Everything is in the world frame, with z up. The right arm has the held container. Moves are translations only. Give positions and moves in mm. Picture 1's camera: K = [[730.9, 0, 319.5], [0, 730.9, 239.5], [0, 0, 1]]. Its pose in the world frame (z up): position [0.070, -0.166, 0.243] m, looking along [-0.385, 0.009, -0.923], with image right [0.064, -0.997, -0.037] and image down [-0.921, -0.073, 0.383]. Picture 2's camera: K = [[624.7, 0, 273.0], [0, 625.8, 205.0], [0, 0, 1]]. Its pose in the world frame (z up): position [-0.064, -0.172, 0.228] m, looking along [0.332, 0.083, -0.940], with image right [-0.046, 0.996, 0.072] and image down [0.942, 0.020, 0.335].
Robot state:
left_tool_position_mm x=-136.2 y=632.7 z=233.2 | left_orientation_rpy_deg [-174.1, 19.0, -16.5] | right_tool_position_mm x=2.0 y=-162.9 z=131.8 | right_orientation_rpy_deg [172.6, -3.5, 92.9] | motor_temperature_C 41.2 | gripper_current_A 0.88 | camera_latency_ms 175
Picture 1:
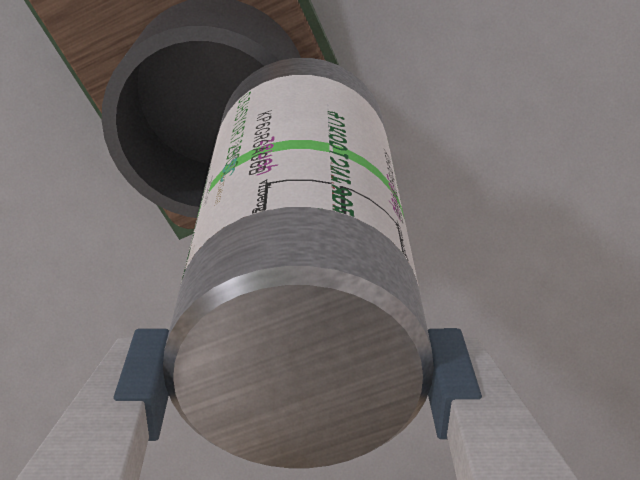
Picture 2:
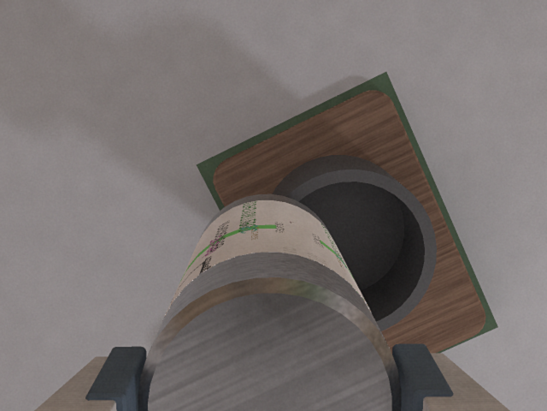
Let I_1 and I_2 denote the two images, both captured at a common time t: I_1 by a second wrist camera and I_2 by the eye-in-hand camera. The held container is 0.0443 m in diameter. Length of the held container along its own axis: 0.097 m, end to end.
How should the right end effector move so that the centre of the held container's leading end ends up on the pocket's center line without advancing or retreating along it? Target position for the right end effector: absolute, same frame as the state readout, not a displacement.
x=0.2 y=-136.1 z=133.4
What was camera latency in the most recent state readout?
175 ms
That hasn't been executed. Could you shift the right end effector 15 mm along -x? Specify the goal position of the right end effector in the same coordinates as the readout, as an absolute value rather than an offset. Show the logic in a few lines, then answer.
Now at x=2.0 y=-162.9 z=131.8
Move by x=-15.0 y=0.0 z=0.0
x: 2.0 - 15.0 = -13.0
y: -162.9 + 0.0 = -162.9
z: 131.8 + 0.0 = 131.8
=> x=-13.0 y=-162.9 z=131.8
